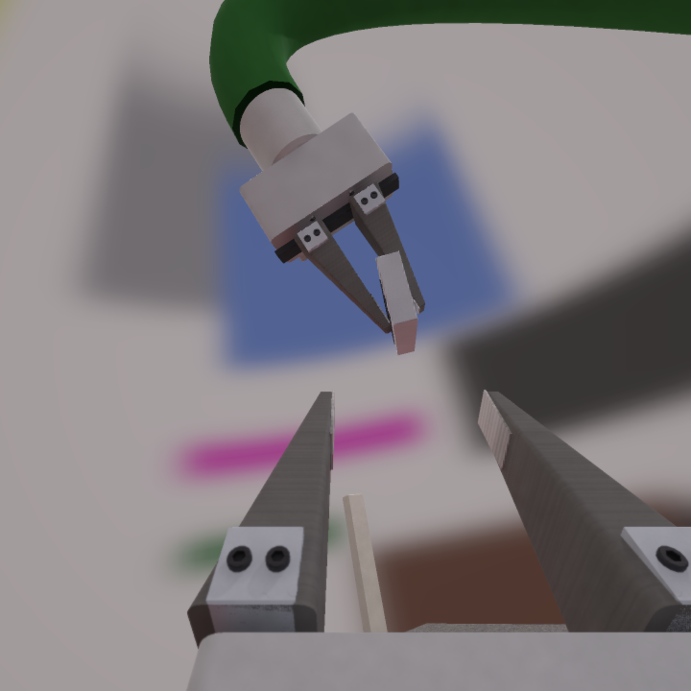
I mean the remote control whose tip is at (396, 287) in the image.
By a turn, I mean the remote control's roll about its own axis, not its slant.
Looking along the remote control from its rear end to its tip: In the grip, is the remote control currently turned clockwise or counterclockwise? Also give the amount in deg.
counterclockwise, 18°
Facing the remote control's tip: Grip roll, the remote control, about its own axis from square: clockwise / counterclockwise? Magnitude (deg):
clockwise, 18°
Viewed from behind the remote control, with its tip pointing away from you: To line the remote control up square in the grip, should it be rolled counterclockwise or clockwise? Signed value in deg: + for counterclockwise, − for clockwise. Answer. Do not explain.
-18
